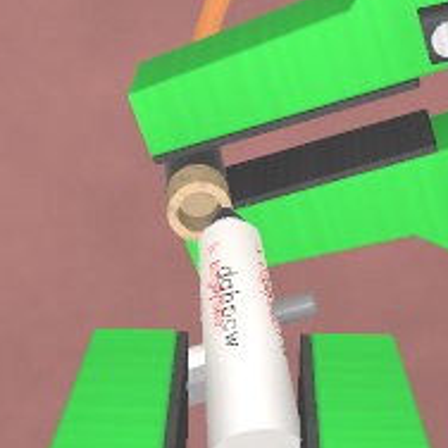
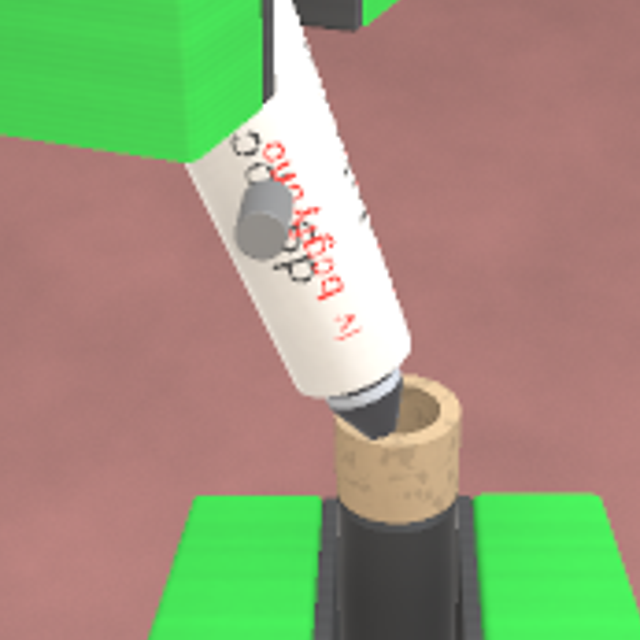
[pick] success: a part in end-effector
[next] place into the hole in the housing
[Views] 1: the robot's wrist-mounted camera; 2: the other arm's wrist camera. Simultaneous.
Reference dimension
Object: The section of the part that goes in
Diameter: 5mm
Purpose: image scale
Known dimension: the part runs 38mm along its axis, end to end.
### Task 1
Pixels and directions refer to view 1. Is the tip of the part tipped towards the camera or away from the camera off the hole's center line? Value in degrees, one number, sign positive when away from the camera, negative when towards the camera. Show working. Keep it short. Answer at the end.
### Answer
If it were straight, the part would be seen about 24° from end-on
It's seen about 44° from end-on
Its back end leans 44 - 24 = 20° away from the camera, so its tip points towards the camera
Answer: -20
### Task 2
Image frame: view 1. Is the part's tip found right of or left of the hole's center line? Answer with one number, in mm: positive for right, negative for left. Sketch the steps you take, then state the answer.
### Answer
Tip at [225, 212], hole at [200, 212]
Gap along the axis ≈ 0.5 mm
Pushed straight in, it lands at [225, 211]
Its miss has a component of 25.2 px right
Scale that way ≈ 7.8 px/mm
Offset = 25.2 / 7.8 = 3.2 mm
Answer: 3.2
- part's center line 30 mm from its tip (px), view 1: [250, 400]
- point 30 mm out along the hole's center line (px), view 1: [214, 324]
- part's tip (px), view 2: [382, 429]
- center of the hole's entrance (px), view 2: [397, 409]
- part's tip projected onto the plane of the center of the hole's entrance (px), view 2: [382, 436]
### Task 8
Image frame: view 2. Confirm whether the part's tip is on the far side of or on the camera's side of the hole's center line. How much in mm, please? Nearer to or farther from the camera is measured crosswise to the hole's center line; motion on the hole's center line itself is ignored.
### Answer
camera's side, 3.1 mm
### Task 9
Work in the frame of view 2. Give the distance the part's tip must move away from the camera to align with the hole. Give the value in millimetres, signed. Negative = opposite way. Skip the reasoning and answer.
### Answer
3.1
